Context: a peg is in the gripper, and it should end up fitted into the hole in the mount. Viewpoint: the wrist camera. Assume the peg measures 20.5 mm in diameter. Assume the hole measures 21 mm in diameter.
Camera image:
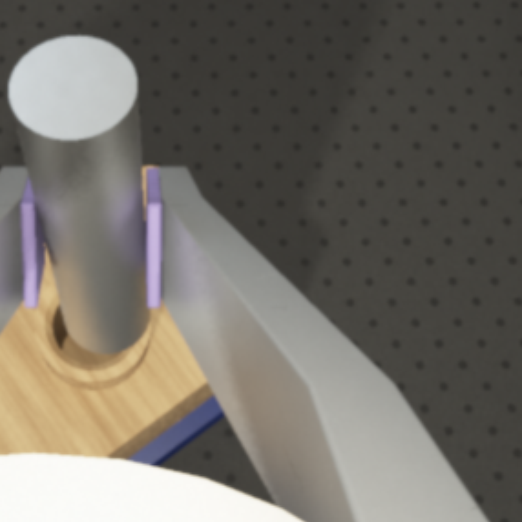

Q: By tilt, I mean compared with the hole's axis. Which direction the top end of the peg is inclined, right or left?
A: It is inclined to the left.
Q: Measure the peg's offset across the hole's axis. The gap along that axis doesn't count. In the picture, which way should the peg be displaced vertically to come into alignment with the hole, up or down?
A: Up
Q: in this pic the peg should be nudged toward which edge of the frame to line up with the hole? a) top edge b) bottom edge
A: a
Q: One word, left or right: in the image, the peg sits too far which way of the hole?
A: right
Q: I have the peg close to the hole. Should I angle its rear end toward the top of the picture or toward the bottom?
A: Bottom
